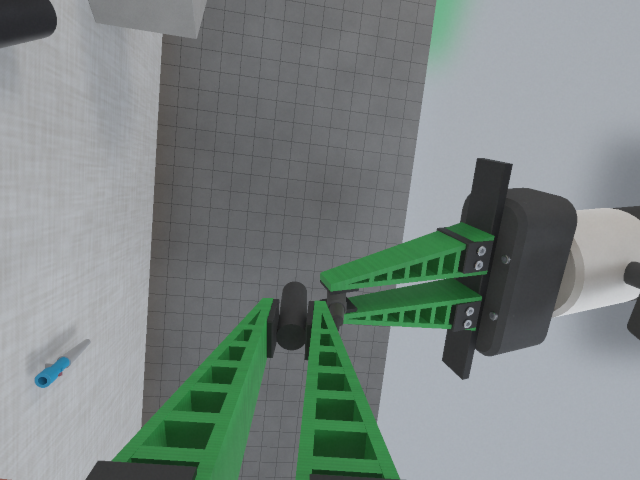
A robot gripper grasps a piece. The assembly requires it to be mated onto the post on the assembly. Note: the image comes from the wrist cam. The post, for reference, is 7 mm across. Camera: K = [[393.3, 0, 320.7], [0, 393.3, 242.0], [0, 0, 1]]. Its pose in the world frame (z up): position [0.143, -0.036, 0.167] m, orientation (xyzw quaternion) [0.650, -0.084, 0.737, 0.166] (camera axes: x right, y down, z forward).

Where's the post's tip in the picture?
[336, 329]
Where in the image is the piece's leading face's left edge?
[282, 291]
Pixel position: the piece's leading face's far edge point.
[294, 303]
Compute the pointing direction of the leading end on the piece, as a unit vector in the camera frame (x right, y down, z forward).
[-0.03, -0.34, 0.94]
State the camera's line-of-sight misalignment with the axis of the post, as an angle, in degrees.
32°
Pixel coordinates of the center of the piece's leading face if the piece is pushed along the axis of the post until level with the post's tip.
[295, 290]
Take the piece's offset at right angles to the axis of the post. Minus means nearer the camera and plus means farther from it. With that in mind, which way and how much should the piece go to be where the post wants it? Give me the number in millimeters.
+16.5 mm
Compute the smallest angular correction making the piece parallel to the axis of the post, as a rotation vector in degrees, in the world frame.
[0, -4, 0]
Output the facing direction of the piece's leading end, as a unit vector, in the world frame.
[1.00, -0.01, 0.07]
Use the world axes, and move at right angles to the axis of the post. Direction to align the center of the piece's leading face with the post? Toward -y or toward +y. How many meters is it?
-y, 0.0155 m
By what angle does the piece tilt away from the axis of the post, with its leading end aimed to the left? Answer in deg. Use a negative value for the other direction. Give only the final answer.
4
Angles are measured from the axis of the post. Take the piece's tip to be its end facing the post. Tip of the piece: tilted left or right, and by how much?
Left by 4°
